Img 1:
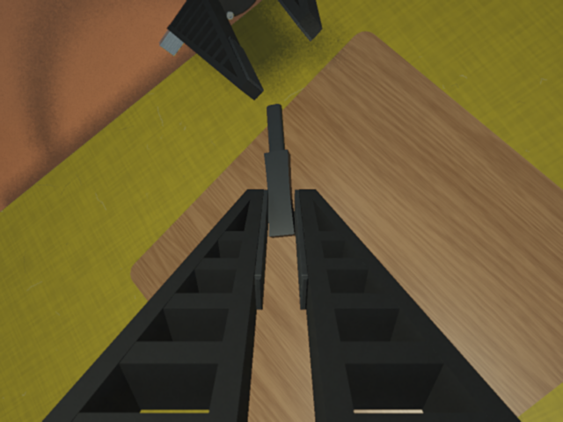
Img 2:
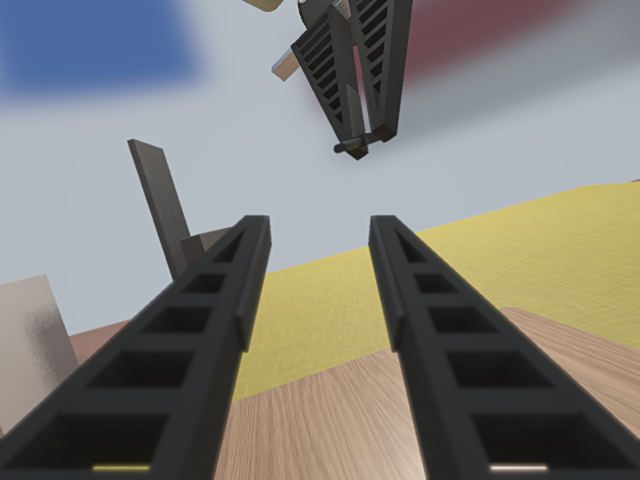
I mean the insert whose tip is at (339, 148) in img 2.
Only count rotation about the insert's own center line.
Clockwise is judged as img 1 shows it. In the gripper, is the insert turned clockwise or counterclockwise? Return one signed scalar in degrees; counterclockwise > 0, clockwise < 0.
13
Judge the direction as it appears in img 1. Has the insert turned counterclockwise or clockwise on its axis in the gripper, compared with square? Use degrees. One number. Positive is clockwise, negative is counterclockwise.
-13
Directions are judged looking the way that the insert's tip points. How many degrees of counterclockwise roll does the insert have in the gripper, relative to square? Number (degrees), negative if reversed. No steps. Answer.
13
